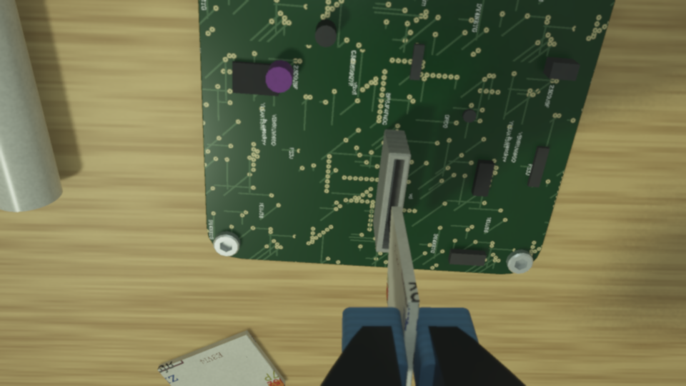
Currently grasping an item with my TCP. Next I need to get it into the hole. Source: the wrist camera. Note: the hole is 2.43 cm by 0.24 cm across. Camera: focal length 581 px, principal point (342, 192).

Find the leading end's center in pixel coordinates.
(393, 251)

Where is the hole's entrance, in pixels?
(392, 206)

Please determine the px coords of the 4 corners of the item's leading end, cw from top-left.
(391, 206), (401, 206), (394, 293), (385, 293)

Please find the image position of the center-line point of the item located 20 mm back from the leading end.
(402, 309)

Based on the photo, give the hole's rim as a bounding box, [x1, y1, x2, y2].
[381, 158, 404, 249]

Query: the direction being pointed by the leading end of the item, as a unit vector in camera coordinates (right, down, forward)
[-0.01, -0.48, 0.88]

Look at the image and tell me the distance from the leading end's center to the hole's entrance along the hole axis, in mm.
8

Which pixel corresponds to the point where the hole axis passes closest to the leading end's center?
(396, 225)

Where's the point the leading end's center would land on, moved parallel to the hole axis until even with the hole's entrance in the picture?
(390, 231)

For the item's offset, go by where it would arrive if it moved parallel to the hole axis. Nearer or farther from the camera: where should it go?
nearer

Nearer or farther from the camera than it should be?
farther

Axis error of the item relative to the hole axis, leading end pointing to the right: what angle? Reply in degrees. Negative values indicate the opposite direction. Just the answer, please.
0

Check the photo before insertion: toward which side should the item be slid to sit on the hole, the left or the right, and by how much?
The right, 2 mm

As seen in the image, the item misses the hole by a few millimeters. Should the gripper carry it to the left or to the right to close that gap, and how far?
To the right, 2 mm

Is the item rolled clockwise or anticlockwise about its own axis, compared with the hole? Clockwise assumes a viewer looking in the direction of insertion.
anticlockwise

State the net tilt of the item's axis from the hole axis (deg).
0
